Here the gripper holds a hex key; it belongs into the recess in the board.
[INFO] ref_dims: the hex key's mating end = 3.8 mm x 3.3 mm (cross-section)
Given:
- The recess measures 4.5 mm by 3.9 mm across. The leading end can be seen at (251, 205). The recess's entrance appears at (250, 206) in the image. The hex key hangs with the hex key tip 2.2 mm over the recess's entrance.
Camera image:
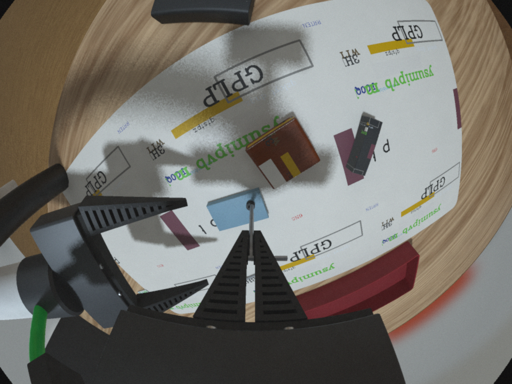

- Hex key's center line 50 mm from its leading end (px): (251, 239)
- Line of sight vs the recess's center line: 31°
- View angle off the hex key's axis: 31°
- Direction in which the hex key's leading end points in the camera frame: [0.00, -0.45, 0.89]
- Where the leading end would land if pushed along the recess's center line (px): (251, 204)
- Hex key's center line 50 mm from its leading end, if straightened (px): (251, 239)
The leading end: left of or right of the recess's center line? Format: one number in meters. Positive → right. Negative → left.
0.0012
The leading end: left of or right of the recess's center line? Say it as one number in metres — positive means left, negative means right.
-0.0012
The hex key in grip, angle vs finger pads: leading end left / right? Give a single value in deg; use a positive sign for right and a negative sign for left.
0
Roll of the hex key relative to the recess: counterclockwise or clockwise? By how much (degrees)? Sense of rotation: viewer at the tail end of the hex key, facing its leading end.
Hard to tell from this view: probably between 71° clockwise and 1° clockwise. I'd look again from closer, or from another side.
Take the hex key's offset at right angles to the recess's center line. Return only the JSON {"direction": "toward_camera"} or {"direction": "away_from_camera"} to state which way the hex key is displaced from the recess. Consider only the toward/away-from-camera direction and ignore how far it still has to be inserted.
{"direction": "toward_camera"}
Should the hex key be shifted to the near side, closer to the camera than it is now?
No
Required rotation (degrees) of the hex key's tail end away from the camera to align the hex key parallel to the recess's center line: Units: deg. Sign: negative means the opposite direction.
0
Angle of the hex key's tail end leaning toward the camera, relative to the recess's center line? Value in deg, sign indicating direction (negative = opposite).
0
